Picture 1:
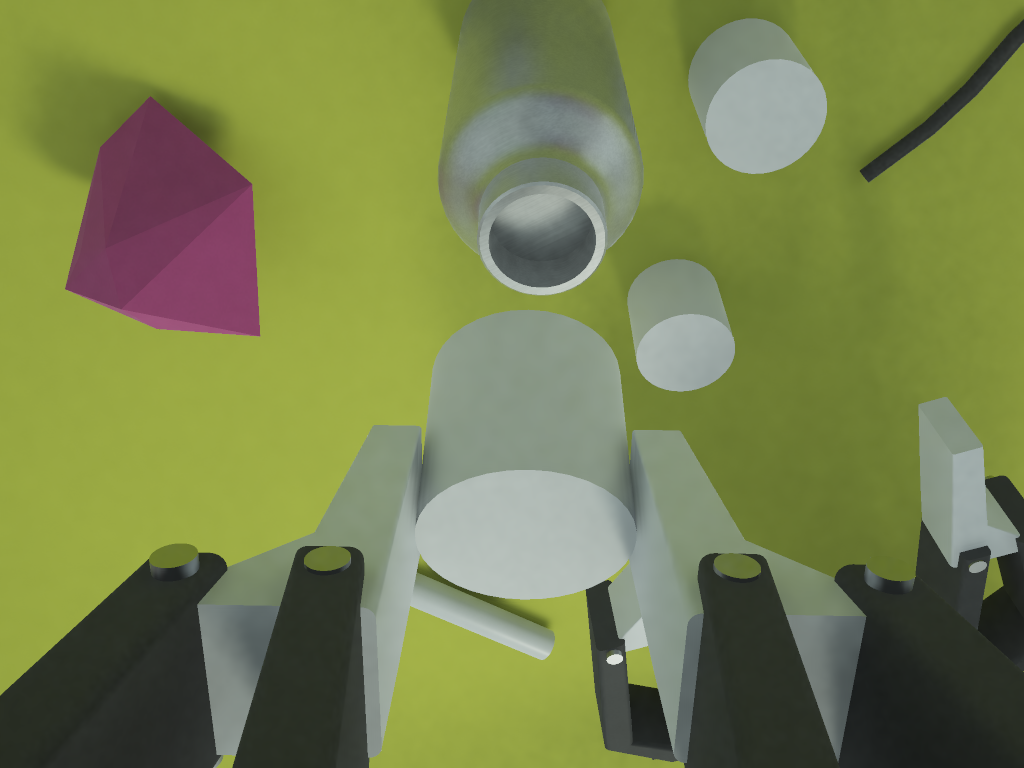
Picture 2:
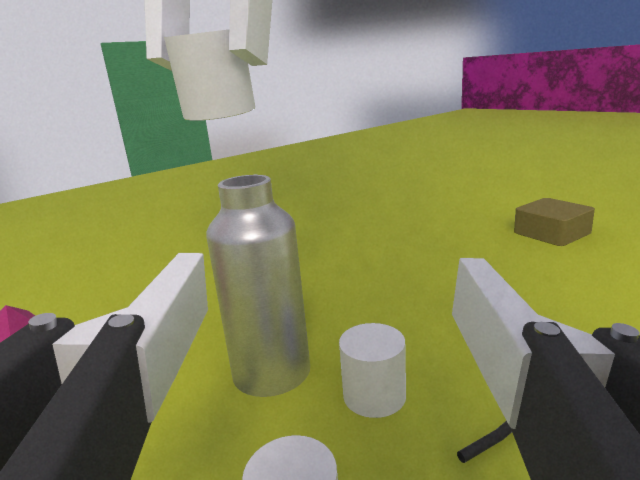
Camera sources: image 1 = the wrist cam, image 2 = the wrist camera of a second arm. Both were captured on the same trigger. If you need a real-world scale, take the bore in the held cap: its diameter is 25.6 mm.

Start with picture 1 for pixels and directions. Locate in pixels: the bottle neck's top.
(542, 242)
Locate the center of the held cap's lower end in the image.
(525, 380)
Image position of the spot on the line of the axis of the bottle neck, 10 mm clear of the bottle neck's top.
(543, 272)
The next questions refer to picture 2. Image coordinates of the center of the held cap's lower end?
(219, 112)
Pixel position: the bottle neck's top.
(244, 180)
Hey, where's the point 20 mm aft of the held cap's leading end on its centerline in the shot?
(209, 62)
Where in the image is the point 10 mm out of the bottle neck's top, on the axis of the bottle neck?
(241, 159)
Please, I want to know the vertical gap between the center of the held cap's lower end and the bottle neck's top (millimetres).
31.4
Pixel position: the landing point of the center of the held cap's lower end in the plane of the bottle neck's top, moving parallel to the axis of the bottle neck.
(231, 184)
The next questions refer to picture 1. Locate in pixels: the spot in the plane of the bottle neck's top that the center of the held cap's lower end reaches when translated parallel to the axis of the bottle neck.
(525, 274)
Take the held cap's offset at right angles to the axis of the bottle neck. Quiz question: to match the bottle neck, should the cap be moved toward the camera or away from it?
Toward it
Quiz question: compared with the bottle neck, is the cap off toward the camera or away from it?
Away from it
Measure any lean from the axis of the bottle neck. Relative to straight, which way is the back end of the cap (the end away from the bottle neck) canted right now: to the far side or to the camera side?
Far side
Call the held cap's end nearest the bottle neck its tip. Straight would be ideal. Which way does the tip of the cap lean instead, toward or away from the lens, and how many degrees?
Toward the lens, 5°
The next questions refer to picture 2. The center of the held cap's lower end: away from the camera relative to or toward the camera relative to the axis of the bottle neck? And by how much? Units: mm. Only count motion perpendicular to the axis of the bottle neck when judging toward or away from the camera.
4.4 mm toward
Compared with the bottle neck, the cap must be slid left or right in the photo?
Right
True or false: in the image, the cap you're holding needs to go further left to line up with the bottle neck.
False
